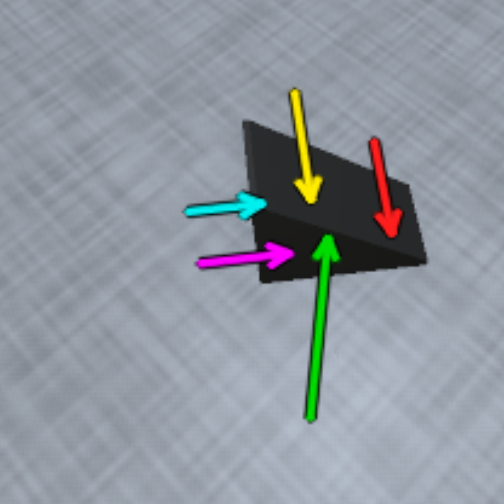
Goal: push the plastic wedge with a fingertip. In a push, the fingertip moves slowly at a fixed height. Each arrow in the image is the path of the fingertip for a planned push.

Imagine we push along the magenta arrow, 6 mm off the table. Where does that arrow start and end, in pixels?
From (201, 263) to (289, 253)

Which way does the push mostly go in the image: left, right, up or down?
right

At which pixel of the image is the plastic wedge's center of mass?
(314, 212)

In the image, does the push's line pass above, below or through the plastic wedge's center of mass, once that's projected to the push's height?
Below it

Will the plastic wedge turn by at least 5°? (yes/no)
yes
